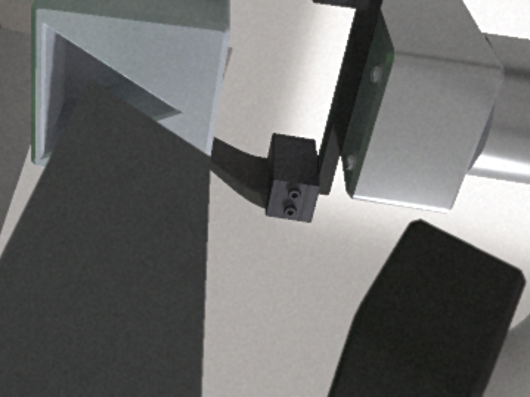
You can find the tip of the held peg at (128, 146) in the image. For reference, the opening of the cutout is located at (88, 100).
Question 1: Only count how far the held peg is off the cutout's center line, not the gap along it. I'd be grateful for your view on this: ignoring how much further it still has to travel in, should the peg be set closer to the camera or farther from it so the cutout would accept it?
farther
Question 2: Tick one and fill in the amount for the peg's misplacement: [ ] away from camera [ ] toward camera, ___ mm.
Toward camera, 5.0 mm
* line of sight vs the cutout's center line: 35°
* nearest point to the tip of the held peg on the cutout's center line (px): (73, 147)
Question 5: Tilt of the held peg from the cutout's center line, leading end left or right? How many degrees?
2° right
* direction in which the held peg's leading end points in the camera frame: [0.05, -0.32, 0.95]
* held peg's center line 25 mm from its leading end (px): (114, 194)
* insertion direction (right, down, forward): [0.05, -0.48, 0.88]
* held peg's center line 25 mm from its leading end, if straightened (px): (115, 209)
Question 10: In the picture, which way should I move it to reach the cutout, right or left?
left
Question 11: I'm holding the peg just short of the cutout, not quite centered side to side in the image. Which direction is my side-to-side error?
Rightward.
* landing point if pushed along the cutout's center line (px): (138, 99)
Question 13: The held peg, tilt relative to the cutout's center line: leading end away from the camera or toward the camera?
away
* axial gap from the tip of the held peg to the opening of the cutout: 23.5 mm
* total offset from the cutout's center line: 15.4 mm
